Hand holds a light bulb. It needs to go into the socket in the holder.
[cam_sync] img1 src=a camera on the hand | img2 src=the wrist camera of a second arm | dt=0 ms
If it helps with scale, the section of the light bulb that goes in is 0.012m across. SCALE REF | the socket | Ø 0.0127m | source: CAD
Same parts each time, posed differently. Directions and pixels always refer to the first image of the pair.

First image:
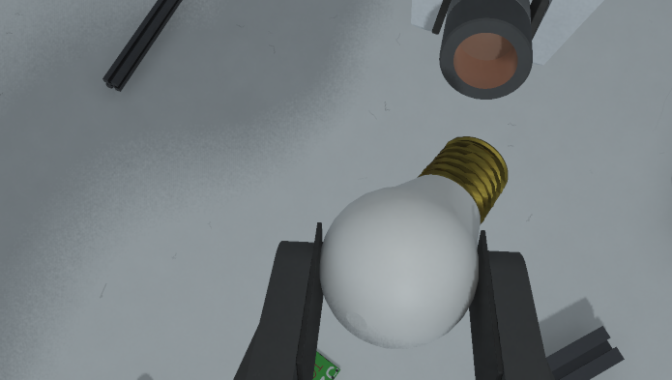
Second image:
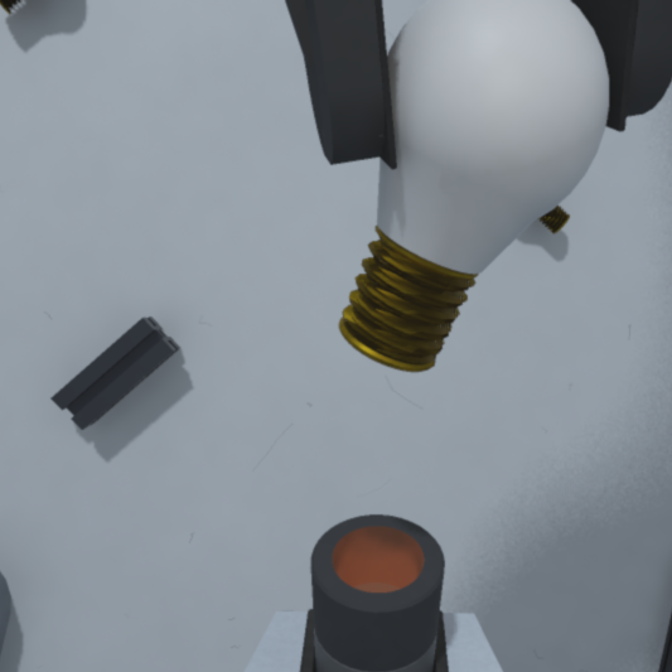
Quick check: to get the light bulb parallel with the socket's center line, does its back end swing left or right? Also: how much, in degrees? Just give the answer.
right, 21 degrees
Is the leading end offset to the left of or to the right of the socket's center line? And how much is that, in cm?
left, 0.06 cm
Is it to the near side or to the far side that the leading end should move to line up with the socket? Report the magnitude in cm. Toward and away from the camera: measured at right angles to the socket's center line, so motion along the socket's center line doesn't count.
near side, 0.14 cm

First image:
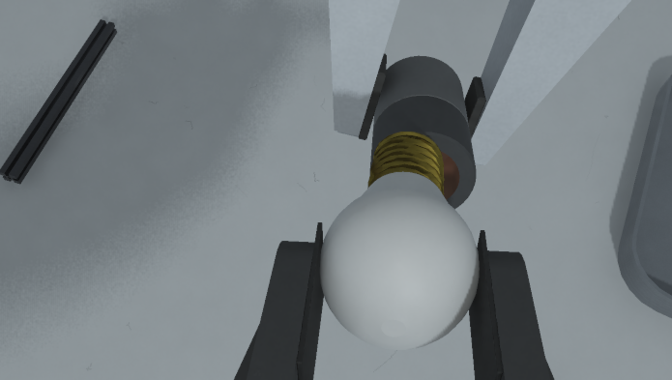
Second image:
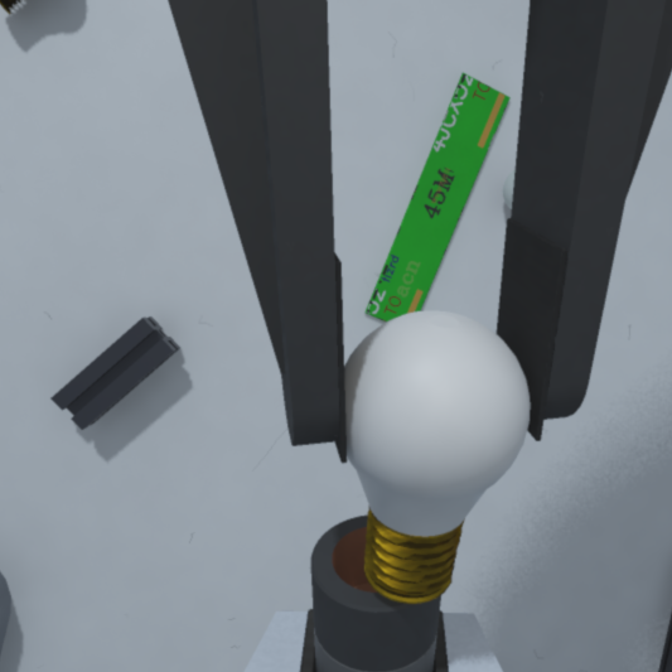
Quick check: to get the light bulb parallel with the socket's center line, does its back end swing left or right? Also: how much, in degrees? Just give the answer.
right, 3 degrees
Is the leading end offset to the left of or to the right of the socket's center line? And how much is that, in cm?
left, 0.24 cm
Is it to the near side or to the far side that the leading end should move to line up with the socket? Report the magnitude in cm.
far side, 0.53 cm

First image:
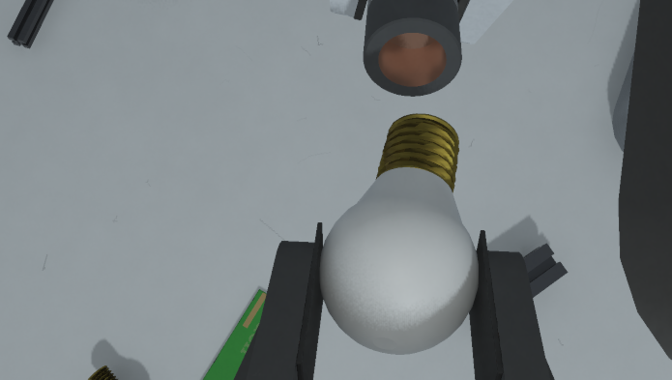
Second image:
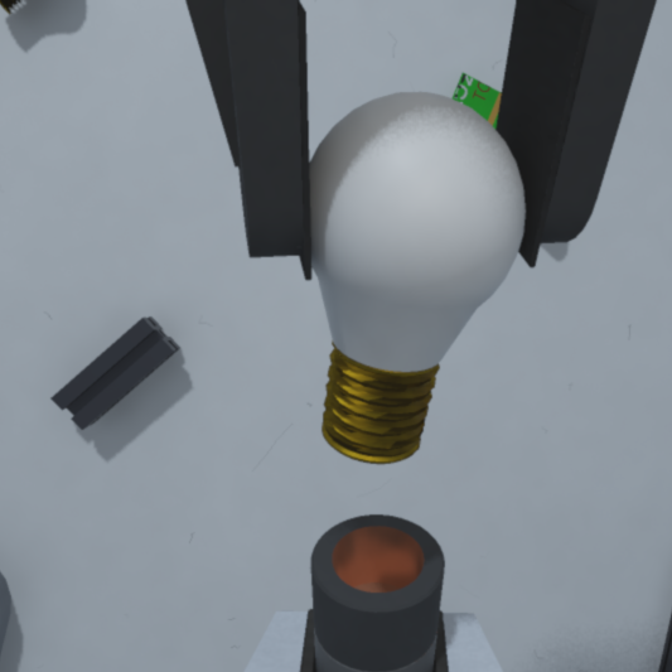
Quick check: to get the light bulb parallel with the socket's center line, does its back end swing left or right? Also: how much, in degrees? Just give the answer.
right, 8 degrees
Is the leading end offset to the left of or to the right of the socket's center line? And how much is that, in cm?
right, 0.19 cm
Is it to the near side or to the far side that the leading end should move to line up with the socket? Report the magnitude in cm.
far side, 0.15 cm

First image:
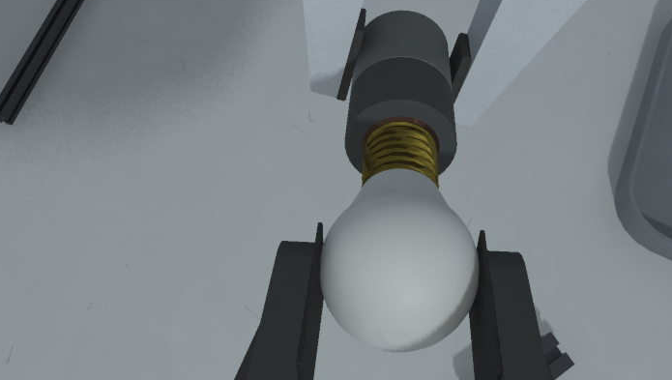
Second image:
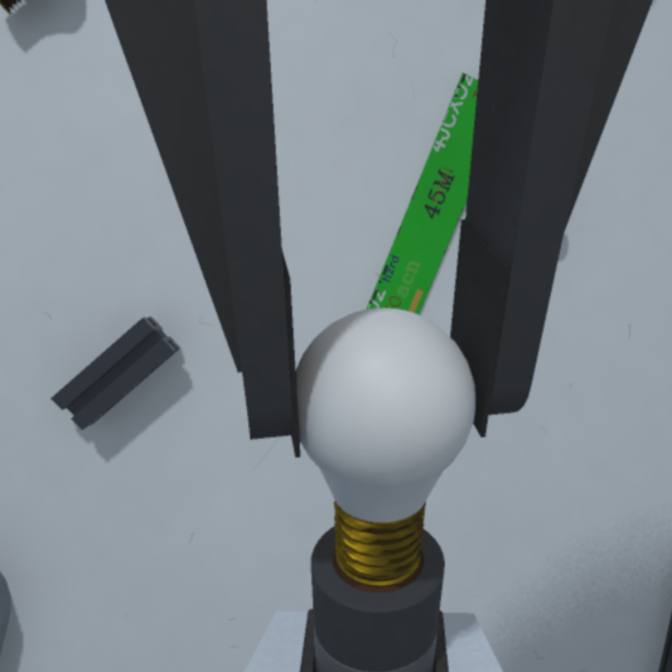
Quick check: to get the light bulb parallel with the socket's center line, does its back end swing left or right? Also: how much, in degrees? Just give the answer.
0 degrees
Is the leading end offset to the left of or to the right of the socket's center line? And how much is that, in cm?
0.00 cm
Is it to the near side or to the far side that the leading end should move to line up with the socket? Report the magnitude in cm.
0.00 cm

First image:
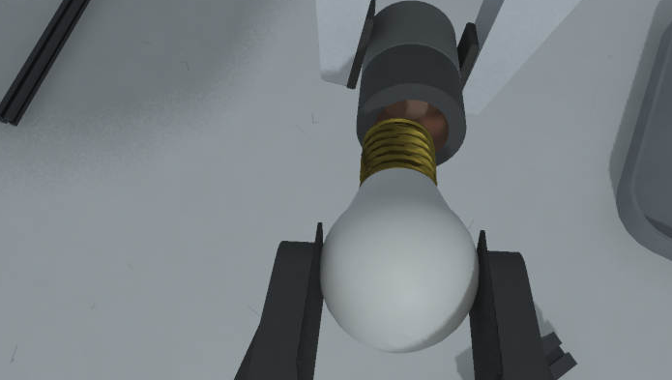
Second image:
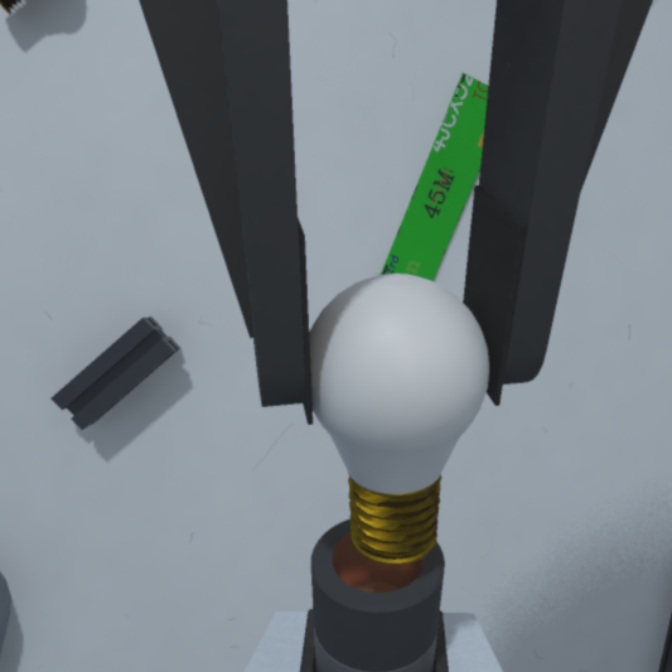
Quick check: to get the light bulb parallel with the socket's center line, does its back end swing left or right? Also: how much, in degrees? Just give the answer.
left, 1 degree
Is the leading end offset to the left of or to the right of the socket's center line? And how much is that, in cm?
left, 0.21 cm
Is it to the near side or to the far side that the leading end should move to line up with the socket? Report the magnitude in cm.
far side, 0.01 cm

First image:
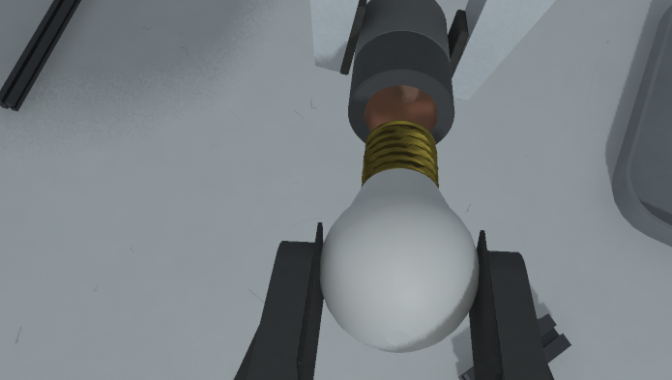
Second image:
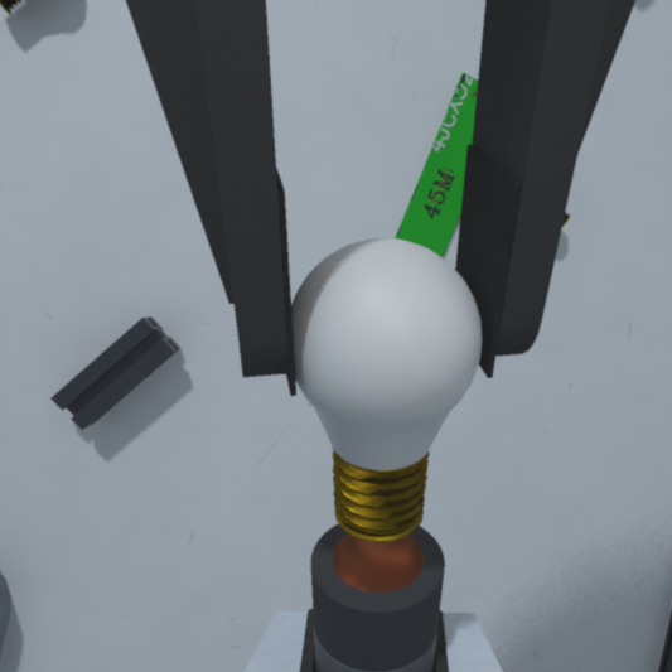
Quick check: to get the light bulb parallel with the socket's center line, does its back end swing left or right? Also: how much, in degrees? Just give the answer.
0 degrees
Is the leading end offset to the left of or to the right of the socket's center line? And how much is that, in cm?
0.00 cm
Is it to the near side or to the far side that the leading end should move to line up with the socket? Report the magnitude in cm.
near side, 0.03 cm
